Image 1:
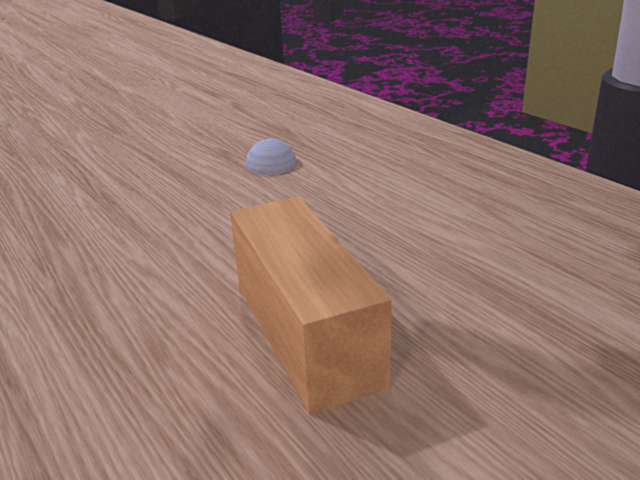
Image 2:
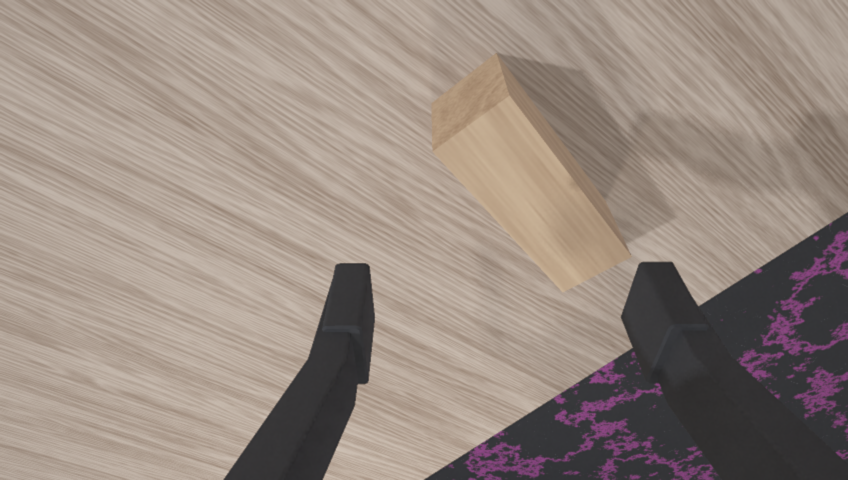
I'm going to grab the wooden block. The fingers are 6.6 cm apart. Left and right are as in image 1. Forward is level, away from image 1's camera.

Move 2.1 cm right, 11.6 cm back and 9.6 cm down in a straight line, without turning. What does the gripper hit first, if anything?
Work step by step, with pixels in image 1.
Path of the gripper's tip: (251, 16) to (301, 339)
Height above the table: 14.4 cm to 4.8 cm
Nothing is in the way.
Answer: Nothing
